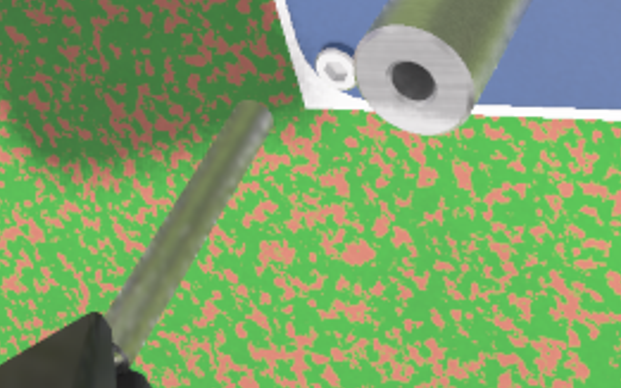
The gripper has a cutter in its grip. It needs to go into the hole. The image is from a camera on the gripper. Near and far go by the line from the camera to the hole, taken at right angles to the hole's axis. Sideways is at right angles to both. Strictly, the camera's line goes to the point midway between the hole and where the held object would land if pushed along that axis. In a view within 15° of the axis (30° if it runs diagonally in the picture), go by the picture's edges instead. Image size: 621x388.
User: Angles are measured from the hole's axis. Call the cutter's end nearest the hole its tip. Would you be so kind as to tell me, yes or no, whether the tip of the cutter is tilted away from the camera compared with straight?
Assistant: No

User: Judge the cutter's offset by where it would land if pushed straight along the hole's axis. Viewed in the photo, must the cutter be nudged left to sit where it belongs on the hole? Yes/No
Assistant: No

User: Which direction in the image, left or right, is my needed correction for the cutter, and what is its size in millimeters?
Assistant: Right, 8.4 mm

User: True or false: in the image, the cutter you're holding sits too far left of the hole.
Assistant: True

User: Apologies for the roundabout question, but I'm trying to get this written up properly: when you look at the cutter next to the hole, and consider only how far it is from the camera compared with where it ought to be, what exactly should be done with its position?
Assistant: Move it closer to the camera

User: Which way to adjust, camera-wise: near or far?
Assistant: Near.

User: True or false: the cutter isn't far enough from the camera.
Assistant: False

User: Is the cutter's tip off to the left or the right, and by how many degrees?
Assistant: The left, 3.1°
